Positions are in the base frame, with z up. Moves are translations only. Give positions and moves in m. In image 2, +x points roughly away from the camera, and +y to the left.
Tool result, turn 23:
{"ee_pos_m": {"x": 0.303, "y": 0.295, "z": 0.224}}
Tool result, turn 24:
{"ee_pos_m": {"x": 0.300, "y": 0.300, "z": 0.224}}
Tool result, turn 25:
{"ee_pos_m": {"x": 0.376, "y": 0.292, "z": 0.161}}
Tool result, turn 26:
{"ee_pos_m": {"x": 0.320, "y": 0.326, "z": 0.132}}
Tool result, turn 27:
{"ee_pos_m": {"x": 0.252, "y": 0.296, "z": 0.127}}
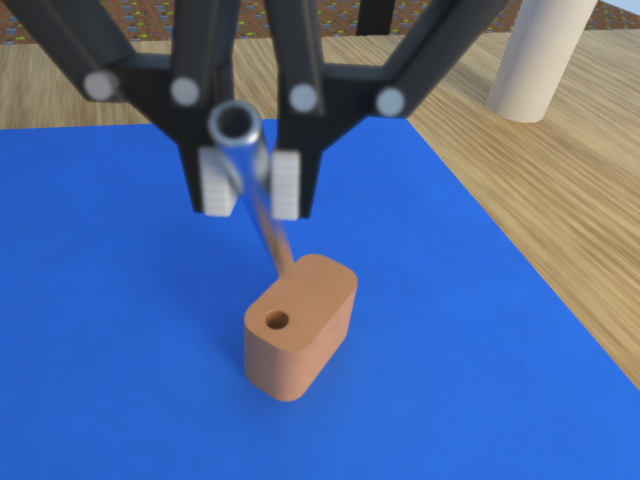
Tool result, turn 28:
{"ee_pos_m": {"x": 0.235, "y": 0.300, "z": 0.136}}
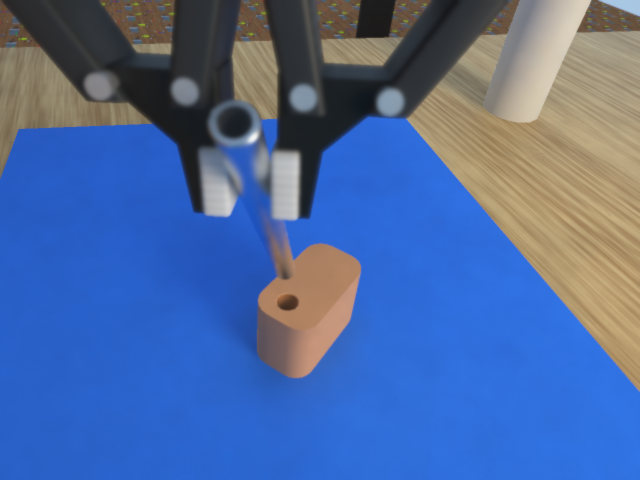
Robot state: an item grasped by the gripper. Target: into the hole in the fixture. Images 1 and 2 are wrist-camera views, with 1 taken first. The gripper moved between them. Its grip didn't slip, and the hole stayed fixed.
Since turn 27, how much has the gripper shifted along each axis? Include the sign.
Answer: {"x": -0.017, "y": 0.004, "z": 0.009}
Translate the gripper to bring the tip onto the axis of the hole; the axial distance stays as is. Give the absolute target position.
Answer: {"x": 0.239, "y": 0.298, "z": 0.136}
